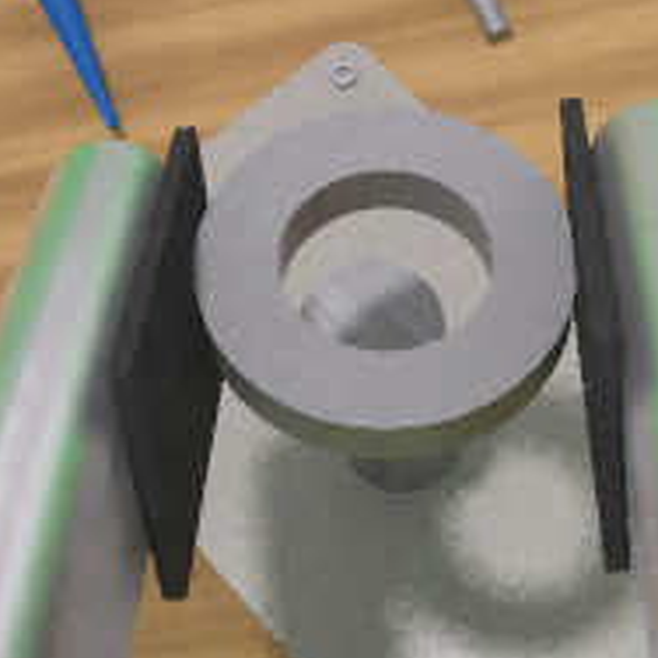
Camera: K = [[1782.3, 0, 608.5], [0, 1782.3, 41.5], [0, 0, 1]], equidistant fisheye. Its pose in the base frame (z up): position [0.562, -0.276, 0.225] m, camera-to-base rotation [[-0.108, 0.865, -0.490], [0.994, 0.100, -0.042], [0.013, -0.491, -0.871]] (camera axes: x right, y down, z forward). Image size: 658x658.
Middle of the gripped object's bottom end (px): [386, 294]
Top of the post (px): [370, 328]
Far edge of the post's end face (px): [350, 262]
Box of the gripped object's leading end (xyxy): [200, 145, 571, 460]
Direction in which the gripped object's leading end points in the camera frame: [-0.09, 0.65, 0.76]
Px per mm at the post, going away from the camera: 8.6
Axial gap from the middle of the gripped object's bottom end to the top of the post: 36.3 mm
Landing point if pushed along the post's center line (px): [421, 417]
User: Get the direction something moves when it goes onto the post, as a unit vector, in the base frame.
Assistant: [0.00, 0.00, -1.00]
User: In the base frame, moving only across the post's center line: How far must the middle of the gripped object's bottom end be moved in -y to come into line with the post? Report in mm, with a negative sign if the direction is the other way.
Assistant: 7.0
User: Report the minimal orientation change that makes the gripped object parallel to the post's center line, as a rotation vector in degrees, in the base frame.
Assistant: [3, 11, 0]
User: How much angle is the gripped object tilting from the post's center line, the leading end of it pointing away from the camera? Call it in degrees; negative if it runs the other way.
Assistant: -9
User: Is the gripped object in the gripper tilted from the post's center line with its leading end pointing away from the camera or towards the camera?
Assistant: Towards
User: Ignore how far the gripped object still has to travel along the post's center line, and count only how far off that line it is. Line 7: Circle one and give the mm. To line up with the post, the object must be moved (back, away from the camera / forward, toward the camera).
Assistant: Back, away from the camera, 11.4 mm
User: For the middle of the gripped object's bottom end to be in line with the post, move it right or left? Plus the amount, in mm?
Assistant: 2.5 mm left
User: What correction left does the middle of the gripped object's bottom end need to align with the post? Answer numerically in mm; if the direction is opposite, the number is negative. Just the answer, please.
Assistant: 2.5
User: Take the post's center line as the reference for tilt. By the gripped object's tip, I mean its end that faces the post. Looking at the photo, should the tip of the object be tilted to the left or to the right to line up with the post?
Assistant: To the right.
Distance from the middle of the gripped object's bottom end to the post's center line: 11.7 mm
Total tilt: 12°
